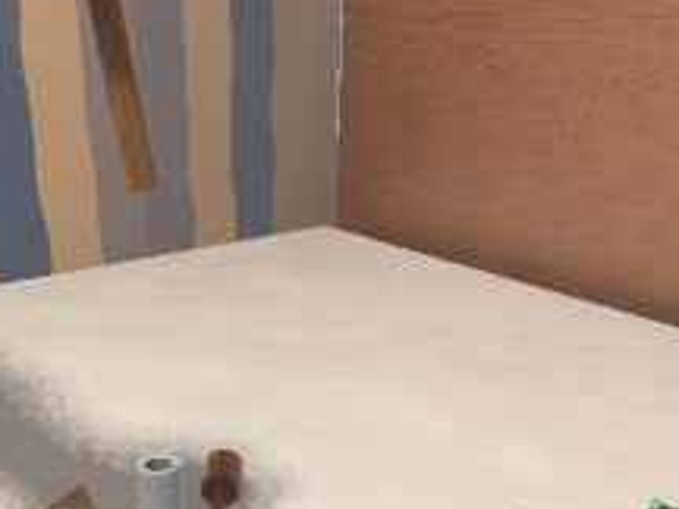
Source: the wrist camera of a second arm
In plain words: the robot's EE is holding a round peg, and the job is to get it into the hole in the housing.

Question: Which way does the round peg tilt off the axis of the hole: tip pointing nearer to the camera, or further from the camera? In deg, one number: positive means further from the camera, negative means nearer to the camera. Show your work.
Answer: If it were straight, the round peg would be seen about 79° from end-on
It's seen about 85° from end-on
Its upper end leans 85 - 79 = 6° further from the camera, so its tip points nearer to the camera
So: -6
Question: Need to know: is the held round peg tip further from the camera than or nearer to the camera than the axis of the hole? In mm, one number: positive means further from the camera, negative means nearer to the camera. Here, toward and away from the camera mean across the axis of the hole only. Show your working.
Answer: Tip at (143, 190), hole at (158, 463)
Gap along the axis ≈ 51.0 mm
Pushed straight in, it lands at (163, 447)
Its miss has a component of 15.6 px further from the camera
Scale that way ≈ 2.34 px/mm
Offset = 15.6 / 2.34 = 6.7 mm
So: 6.7
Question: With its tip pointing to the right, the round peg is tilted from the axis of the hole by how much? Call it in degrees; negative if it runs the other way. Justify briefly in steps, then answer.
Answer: Tip at (143, 190)
20 mm back along its center line: (117, 65)
If it were straight, that would be at (133, 64)
The difference has a component of 16.5 px to the left
At about 6.18 px/mm, that's 16.5 / 6.18 = 2.7 mm
Its upper end leans asin(2.7 / 20) = 8° that way, so its tip points to the right
So: 8
